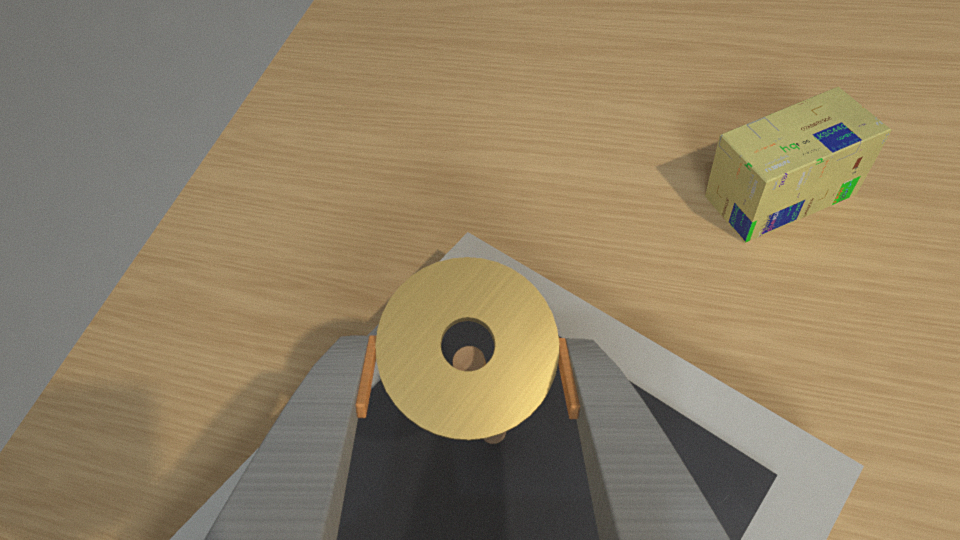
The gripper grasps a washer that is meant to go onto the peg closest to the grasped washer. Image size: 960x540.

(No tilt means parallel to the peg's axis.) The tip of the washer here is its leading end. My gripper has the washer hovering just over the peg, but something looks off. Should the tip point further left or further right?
Further right.
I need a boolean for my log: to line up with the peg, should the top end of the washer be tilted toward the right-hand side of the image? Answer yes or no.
no
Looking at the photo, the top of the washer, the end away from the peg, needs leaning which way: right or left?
left
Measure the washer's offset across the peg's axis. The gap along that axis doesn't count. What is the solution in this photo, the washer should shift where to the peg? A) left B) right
A
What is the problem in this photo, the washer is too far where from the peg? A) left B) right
B
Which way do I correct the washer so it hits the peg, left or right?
left
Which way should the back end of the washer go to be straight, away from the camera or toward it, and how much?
Away from the camera, 19 degrees.
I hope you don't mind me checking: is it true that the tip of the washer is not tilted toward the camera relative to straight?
Yes
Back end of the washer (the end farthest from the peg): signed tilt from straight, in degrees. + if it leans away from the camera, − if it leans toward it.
-19°
